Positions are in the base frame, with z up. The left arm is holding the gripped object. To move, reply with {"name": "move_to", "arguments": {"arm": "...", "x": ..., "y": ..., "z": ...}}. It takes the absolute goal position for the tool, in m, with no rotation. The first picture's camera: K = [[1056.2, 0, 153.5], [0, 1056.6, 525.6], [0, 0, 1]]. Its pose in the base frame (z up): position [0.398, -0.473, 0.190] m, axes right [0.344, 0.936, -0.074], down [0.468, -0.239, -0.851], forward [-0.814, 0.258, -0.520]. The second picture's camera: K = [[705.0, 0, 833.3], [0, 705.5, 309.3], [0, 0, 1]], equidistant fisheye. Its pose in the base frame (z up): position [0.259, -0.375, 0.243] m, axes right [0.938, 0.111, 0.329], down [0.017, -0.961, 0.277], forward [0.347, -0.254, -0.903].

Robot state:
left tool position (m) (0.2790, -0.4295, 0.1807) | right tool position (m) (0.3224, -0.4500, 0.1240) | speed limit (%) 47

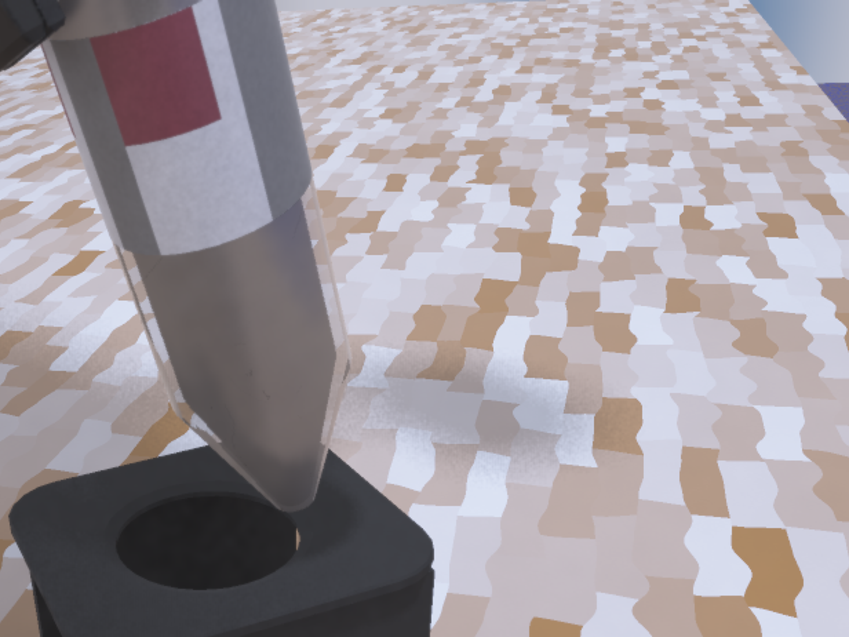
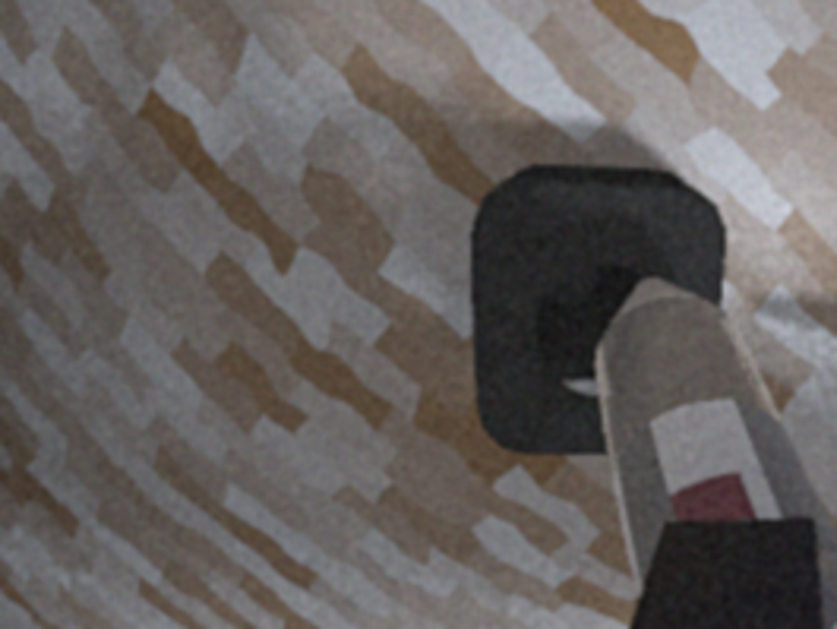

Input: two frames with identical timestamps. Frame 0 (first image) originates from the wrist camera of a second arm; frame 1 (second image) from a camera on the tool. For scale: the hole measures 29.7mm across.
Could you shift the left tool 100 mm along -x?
{"name": "move_to", "arguments": {"arm": "left", "x": 0.1790, "y": -0.4295, "z": 0.1807}}
